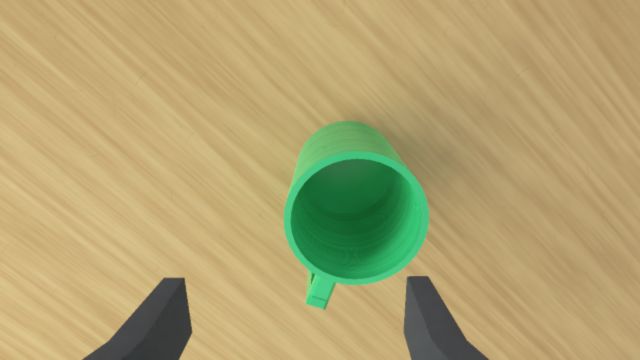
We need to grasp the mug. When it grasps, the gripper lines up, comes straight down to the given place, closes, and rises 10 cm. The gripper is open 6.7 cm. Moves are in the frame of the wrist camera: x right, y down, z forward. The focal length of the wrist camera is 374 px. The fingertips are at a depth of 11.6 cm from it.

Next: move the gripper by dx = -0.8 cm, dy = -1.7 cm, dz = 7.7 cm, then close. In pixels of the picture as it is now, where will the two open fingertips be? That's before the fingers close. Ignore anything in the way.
(226, 222) and (356, 221)

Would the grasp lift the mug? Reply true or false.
true

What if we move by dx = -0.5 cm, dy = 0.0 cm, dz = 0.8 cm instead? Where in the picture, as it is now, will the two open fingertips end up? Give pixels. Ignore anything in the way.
(181, 297) and (382, 296)
